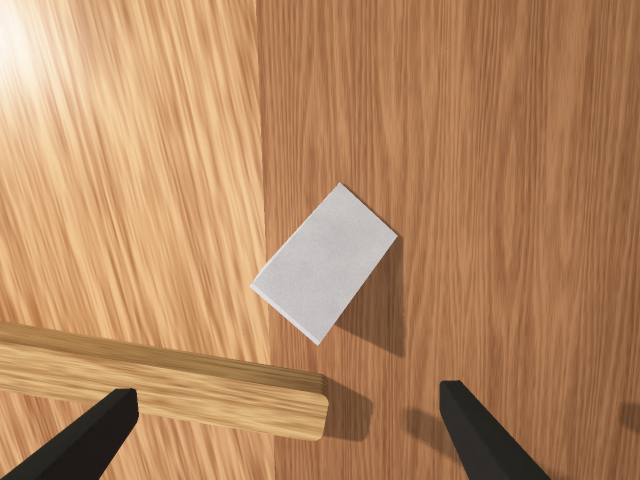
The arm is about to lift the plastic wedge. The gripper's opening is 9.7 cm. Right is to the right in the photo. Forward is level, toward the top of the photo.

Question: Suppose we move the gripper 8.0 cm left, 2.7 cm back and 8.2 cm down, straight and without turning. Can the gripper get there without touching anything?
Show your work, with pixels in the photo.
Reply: Path of the gripper's tip: (287, 399) to (149, 364)
Height above the table: 9.2 cm to 1.0 cm
After 10.1 cm, a finger hits the hammer at (63, 362).
Answer: No
